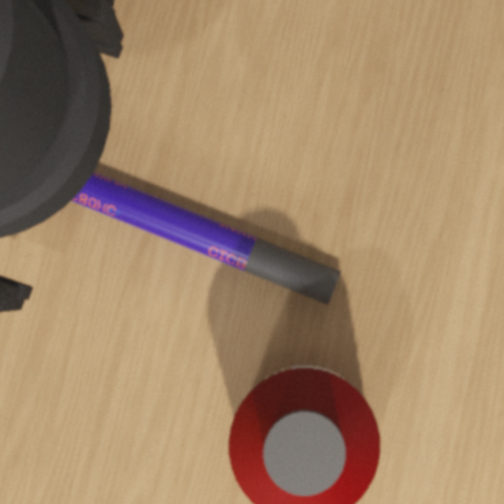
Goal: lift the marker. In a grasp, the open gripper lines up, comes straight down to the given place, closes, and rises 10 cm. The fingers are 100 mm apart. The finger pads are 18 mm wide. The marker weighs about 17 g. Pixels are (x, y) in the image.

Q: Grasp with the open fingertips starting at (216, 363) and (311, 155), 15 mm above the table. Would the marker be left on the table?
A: Yes
